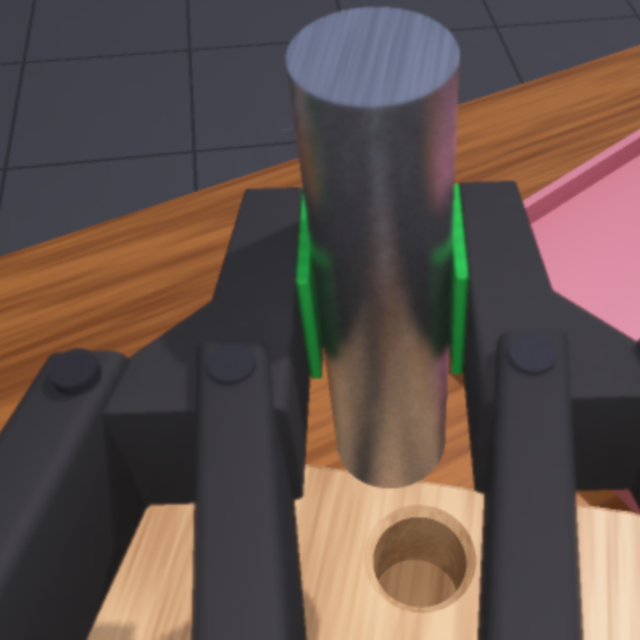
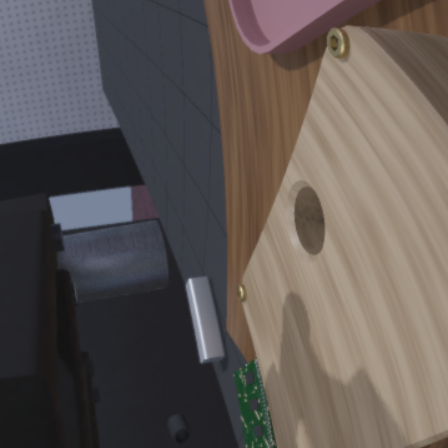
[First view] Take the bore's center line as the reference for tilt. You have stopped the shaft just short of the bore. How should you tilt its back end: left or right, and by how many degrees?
Right, 2.8°
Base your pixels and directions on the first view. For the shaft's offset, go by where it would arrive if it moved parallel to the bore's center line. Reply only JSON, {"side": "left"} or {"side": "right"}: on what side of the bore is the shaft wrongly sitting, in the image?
{"side": "left"}
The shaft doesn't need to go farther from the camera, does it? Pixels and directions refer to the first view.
No, it doesn't.
